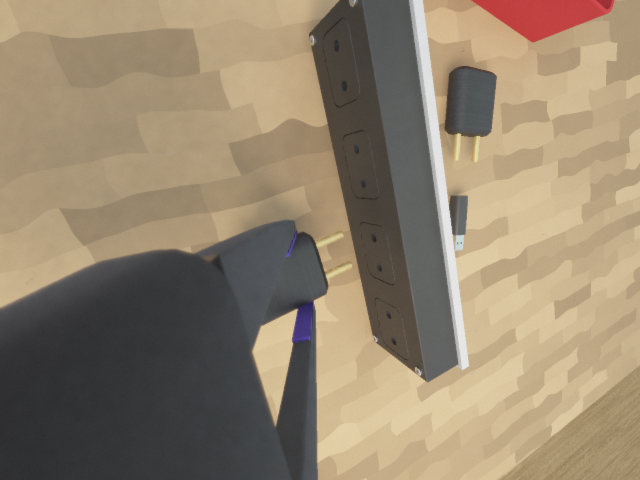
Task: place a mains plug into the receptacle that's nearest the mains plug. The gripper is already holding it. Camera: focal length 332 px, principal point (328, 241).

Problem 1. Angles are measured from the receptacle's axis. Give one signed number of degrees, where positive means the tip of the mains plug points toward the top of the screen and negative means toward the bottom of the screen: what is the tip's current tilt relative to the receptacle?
4
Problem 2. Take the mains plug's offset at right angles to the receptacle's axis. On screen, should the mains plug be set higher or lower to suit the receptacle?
lower
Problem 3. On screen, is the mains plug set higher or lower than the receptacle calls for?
higher
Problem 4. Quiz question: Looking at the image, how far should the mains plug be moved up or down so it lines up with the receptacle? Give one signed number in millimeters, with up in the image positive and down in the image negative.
-8.3 mm
